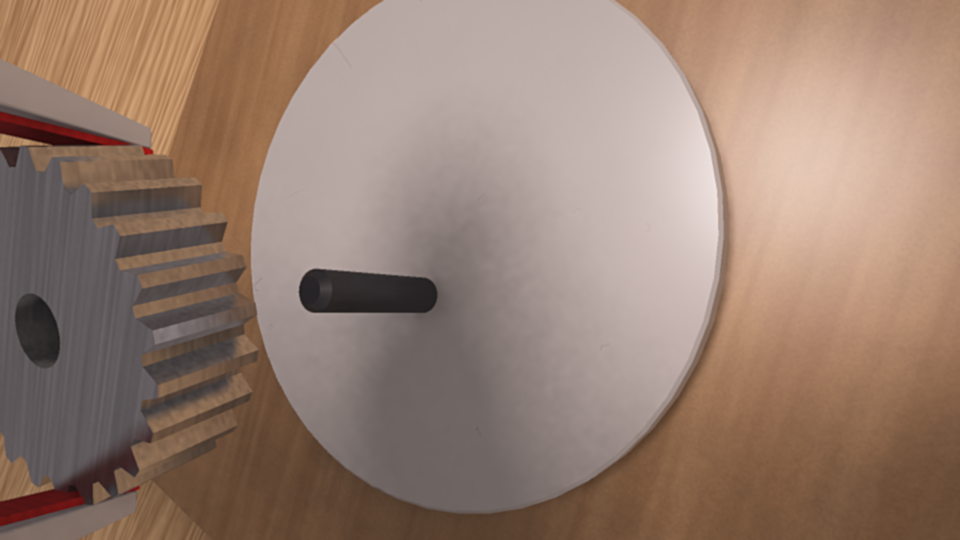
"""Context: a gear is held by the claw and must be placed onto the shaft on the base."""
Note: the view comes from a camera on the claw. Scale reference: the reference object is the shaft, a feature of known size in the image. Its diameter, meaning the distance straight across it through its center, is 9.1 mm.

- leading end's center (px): (143, 306)
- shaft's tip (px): (309, 290)
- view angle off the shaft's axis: 44 deg
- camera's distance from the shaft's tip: 14.2 cm
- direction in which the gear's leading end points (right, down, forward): [0.48, -0.17, 0.86]
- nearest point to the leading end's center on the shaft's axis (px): (141, 283)
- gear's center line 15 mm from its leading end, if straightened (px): (41, 305)
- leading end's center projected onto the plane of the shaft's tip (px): (310, 308)
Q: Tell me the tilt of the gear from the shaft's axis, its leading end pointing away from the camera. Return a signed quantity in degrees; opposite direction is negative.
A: 1
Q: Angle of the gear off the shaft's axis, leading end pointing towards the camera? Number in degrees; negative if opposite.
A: -1
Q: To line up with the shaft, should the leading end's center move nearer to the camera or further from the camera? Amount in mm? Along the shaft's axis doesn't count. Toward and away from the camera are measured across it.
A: further, 0.6 mm
